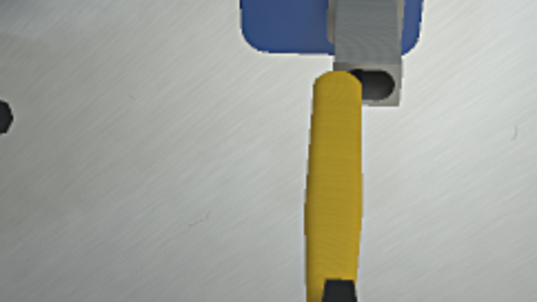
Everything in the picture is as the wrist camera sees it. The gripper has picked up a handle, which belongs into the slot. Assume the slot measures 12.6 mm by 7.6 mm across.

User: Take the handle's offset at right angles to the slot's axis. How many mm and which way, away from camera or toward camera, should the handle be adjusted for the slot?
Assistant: 1.9 mm away from the camera.
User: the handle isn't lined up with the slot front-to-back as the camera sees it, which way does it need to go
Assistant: back, away from the camera
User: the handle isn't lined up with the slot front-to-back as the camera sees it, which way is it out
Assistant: forward, toward the camera
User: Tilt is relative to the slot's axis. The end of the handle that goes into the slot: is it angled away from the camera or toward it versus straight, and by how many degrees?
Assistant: Toward the camera, 3°
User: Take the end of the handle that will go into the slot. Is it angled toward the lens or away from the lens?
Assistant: Toward the lens
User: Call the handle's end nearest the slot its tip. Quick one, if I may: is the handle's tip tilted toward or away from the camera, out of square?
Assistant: Toward
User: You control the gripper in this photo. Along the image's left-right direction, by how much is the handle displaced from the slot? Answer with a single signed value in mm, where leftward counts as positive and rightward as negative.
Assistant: +6.6 mm
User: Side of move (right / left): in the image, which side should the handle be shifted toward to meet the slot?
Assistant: Right
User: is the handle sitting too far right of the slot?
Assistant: no
